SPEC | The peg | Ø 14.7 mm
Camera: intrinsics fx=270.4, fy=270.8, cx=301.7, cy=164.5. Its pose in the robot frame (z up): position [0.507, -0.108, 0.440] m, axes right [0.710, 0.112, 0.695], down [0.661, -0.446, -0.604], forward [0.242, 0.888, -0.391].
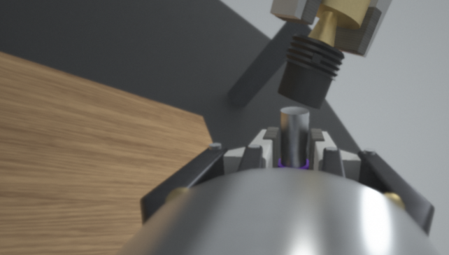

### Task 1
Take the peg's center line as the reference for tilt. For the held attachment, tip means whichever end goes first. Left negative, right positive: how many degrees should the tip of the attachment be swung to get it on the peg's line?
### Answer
19°
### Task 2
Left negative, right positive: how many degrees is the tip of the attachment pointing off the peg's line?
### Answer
-19°
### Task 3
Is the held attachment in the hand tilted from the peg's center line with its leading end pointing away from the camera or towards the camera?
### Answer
towards
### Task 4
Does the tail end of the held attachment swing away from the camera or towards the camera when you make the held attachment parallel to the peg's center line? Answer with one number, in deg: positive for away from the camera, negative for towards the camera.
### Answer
-8
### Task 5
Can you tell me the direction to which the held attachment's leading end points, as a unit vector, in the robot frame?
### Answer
[0.41, -0.18, -0.90]
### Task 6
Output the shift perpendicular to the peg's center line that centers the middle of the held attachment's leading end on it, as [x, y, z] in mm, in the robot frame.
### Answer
[-1.3, -2.4, -1.2]
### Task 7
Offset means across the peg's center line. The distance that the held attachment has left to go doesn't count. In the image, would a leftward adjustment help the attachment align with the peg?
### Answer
Yes
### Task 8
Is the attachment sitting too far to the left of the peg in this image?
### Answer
No
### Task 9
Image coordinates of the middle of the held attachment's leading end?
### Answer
(299, 100)
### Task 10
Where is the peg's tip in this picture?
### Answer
(294, 110)
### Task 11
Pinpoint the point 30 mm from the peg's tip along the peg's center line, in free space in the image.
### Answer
(296, 46)
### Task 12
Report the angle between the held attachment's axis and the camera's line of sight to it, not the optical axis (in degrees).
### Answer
85
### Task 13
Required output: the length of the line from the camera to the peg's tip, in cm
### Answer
14.1 cm
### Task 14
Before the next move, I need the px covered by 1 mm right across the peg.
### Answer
2.0
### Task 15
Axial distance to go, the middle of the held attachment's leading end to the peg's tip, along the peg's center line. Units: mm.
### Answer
4.7 mm
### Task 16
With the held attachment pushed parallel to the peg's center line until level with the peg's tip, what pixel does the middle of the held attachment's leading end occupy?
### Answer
(298, 109)
